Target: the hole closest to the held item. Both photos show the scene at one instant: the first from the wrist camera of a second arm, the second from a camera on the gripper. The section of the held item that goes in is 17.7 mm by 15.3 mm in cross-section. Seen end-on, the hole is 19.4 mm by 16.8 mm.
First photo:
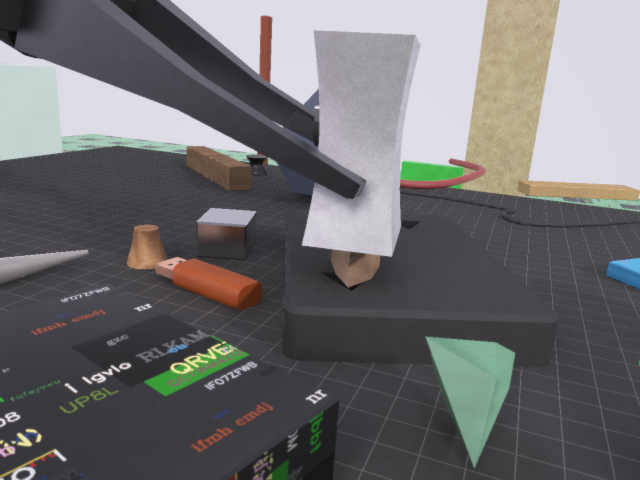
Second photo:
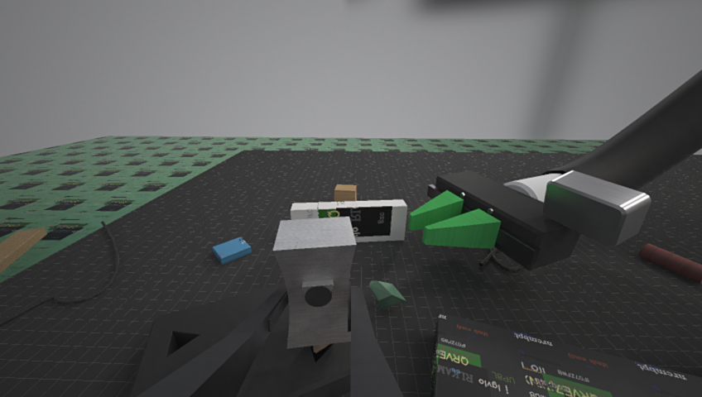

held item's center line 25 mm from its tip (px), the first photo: (357, 212)
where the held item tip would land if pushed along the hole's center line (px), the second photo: (322, 342)
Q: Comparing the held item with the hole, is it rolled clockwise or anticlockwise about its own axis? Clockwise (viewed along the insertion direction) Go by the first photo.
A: clockwise
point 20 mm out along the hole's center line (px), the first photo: (352, 224)
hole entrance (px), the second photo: (320, 345)
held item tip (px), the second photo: (322, 342)
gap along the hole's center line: 0 mm
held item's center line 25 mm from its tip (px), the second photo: (320, 313)
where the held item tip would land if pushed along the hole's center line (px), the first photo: (351, 280)
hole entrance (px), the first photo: (348, 278)
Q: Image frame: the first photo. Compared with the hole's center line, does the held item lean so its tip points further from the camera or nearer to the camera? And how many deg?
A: 0 degrees
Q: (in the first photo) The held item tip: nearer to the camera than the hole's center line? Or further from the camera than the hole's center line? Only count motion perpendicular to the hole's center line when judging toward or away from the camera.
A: nearer
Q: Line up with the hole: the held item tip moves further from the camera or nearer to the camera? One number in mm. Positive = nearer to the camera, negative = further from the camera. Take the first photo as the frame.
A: -2
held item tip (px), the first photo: (351, 279)
